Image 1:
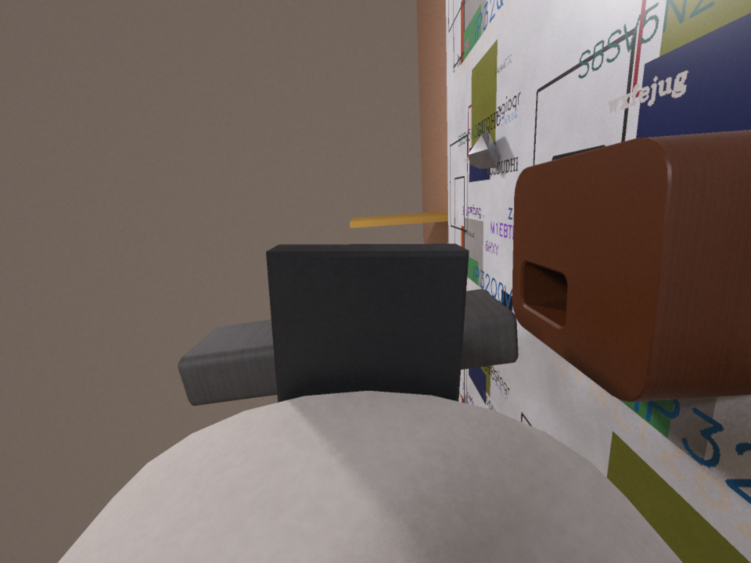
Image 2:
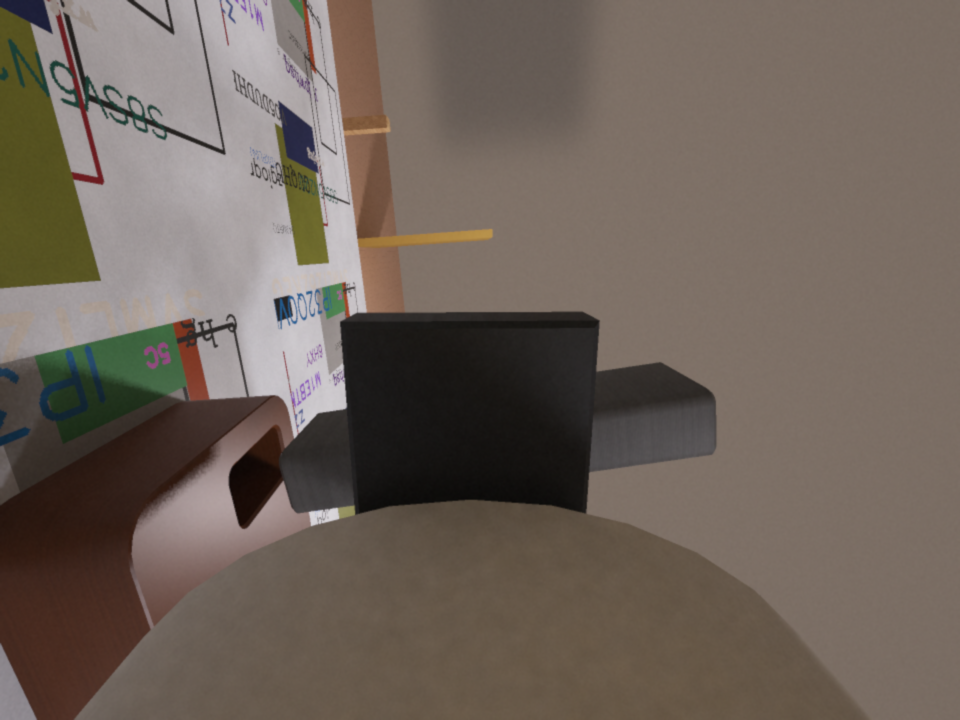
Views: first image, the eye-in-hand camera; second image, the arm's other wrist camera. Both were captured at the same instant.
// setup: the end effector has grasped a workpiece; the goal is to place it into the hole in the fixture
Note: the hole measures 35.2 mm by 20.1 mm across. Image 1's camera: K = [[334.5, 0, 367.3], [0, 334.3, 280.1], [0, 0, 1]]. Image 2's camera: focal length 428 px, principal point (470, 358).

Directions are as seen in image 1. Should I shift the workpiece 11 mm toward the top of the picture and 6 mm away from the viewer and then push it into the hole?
Not yet. Swing the workpiece's back end 4° toward the top of the picture, pivoting on its tip. Then make that move, and slide it straight in.

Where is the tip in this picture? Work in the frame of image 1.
(499, 321)

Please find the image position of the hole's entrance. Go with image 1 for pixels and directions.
(540, 291)

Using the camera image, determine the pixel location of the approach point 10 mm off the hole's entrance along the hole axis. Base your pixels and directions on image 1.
(516, 293)

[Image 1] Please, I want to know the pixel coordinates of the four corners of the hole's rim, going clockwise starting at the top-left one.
(522, 261), (566, 276), (563, 329), (520, 303)

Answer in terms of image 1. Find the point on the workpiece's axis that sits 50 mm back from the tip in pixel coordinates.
(373, 339)

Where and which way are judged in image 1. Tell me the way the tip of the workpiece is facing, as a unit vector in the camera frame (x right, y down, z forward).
[0.99, -0.15, -0.04]

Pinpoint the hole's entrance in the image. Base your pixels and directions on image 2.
(262, 472)

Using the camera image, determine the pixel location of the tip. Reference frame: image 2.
(306, 459)

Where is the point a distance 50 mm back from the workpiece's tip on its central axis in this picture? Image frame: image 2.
(462, 436)

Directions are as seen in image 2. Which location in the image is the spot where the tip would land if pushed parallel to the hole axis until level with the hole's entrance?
(243, 463)

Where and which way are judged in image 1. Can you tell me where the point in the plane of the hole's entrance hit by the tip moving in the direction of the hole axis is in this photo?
(551, 318)

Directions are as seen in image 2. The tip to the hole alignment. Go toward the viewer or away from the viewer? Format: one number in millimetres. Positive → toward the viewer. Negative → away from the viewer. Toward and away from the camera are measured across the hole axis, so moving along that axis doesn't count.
-12

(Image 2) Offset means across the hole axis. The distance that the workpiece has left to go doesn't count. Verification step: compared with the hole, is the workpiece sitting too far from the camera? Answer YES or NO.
NO

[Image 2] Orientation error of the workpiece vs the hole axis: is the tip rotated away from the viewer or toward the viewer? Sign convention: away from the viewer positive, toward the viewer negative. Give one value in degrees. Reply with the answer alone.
2

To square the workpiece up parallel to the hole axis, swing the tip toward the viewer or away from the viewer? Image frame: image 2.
Toward
